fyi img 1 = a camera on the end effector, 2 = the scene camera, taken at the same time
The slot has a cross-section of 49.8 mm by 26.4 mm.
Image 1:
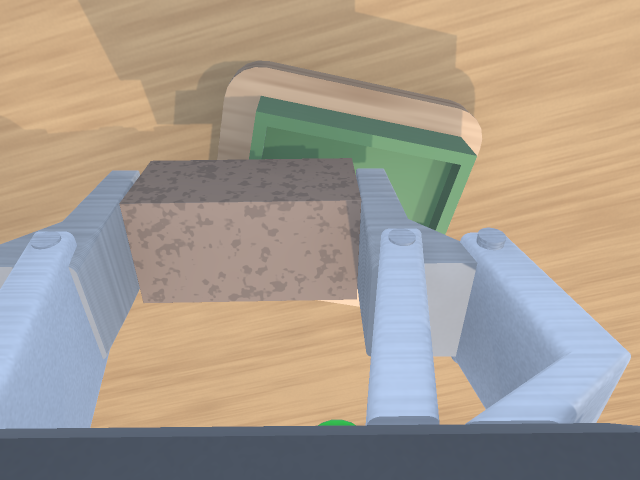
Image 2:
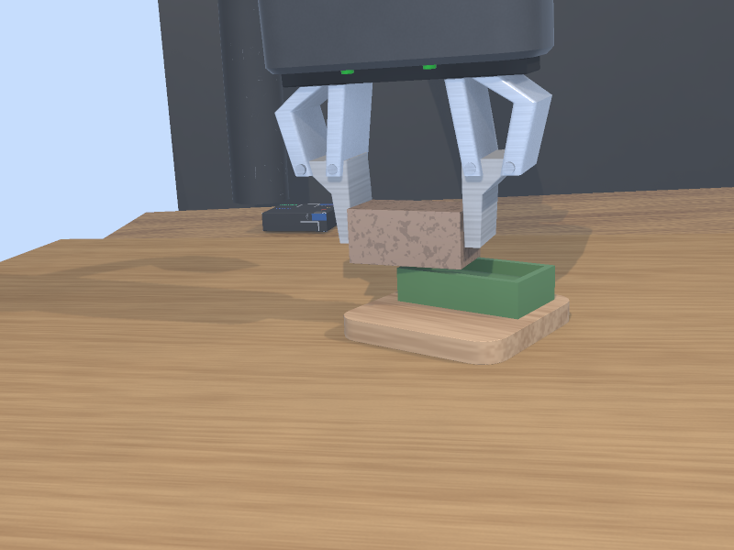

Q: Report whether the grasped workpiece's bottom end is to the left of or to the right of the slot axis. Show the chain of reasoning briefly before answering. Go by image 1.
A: Leading end at (255, 205), slot at (353, 193)
Gap along the axis ≈ 2.1 mm
Pushed straight in, it lands at (256, 202)
Its miss has a component of 97.3 px left
Scale that way ≈ 3.82 px/mm
Offset = 97.3 / 3.82 = 25.5 mm
Final answer: left
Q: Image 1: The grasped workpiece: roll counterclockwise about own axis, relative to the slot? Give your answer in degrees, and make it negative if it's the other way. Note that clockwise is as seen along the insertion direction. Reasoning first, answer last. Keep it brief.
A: Across its leading end, its midline runs from (160, 207) to (350, 204)
Matched to the slot, that would run from (158, 188) to (347, 222)
So it's rolled about 12° counterclockwise
Final answer: 12
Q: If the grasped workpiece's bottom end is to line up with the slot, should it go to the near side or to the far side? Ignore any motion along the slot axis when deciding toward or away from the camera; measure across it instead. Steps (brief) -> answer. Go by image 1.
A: Image 1: leading end at (255, 205), slot at (353, 193)
Image 2: leading end at (415, 259), slot at (474, 266)
Let g be the gap along the axis, d the offset away from image 1's camera, and s the offset to the right in image 1
s ≈ -25.5 mm
In image 1 it looks -1.9 mm out along the axis: 0.44 g + 0.87 d + 0.21 s = -1.9
In image 2 it looks 3.4 mm out along the axis: 0.97 g - 0.22 d - 0.07 s = 3.4
Solving: g = 2.3 mm, d = 2.8 mm
Final answer: near side
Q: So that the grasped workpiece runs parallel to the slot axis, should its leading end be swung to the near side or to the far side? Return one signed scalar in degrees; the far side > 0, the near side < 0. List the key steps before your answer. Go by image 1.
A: If it were straight, the grasped workpiece would be seen about 28° from end-on
It's seen about 28° from end-on
Its tail end leans 28 - 28 = 0°
Final answer: 0
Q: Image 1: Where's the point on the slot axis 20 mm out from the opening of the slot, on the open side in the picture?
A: (361, 232)
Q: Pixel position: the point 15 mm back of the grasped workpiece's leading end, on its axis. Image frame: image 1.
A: (249, 235)
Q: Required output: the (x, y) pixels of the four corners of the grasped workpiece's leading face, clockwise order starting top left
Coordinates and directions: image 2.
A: (349, 263), (374, 250), (480, 256), (460, 269)
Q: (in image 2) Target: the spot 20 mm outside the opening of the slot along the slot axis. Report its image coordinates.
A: (474, 218)
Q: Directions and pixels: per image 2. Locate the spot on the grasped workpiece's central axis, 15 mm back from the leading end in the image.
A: (414, 224)
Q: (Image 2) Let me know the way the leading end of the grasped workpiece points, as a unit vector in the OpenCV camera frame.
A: [0.04, 0.97, 0.23]
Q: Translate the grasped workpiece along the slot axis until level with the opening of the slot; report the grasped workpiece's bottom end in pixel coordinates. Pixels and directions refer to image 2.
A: (415, 264)
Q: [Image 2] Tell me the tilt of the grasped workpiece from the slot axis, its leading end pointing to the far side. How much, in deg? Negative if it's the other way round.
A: 0
